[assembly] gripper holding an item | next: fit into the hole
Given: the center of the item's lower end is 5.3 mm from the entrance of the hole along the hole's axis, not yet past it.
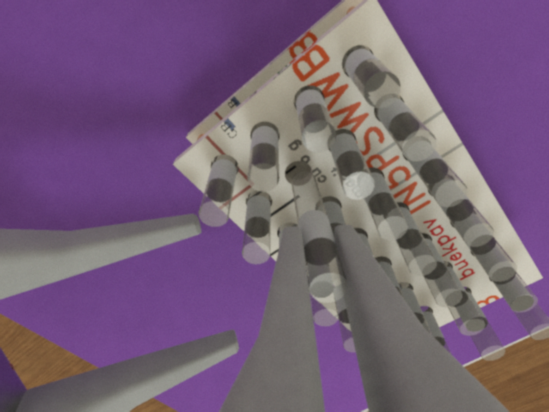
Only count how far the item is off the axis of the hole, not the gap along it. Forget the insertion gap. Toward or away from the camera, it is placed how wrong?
Too far away from the camera

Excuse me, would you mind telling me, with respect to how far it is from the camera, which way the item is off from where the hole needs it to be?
Too far from the camera

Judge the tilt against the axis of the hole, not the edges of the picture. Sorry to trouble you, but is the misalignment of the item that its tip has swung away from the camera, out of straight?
Yes

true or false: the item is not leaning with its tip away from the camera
false

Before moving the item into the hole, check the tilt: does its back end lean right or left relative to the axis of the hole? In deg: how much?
Right, 2.2°

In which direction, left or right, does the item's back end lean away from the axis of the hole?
Right

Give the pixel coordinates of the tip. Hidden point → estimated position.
(303, 181)

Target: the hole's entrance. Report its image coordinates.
(298, 173)

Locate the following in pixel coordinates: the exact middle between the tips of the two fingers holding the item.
(317, 238)

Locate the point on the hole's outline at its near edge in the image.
(296, 161)

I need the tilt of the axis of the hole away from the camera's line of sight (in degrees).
27.6°

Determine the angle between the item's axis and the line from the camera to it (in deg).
26.6°

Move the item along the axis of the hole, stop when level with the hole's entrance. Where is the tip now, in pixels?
(302, 175)
